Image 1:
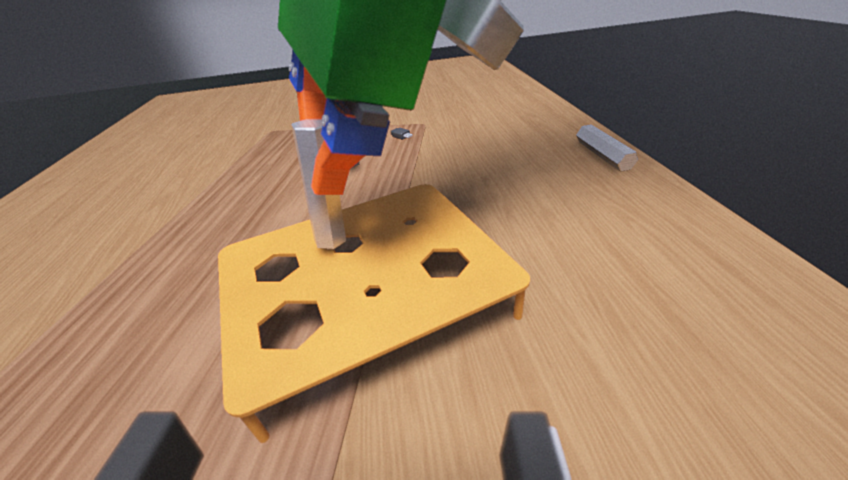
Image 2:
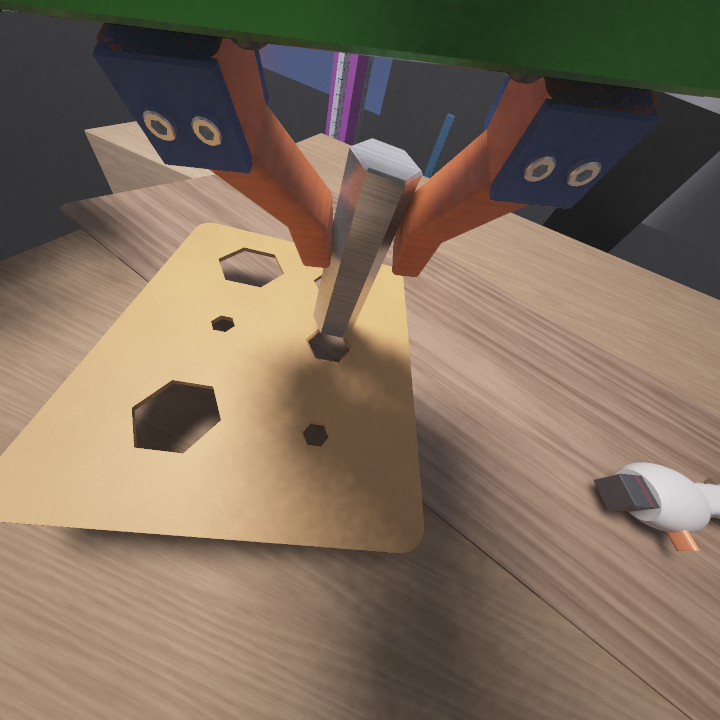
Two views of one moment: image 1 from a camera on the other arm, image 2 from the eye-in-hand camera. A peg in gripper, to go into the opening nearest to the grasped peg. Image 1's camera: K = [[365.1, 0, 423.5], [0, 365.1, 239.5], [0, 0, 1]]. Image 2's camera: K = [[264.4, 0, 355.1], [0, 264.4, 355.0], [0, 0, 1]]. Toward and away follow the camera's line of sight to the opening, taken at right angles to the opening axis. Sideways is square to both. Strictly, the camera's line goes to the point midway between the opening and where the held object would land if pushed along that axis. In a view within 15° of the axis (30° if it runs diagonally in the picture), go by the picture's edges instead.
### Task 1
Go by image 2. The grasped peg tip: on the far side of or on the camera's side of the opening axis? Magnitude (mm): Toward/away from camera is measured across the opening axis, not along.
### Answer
Far side, 9.7 mm

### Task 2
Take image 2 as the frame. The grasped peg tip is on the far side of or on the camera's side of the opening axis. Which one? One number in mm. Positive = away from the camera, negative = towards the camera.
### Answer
9.7

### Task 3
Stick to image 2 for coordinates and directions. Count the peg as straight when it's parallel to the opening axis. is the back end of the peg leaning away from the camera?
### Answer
no

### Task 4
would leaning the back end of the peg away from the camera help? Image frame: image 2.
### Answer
yes

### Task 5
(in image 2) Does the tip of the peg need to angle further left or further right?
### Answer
Further right

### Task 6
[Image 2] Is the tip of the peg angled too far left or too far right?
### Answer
Too far left
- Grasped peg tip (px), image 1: (330, 241)
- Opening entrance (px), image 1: (347, 242)
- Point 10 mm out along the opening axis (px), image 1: (343, 230)
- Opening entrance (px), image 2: (329, 344)
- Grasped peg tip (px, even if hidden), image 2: (333, 321)
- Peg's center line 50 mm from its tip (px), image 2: (364, 229)
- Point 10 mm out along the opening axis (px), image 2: (333, 330)
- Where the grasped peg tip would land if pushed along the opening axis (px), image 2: (331, 329)
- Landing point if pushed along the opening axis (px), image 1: (332, 248)
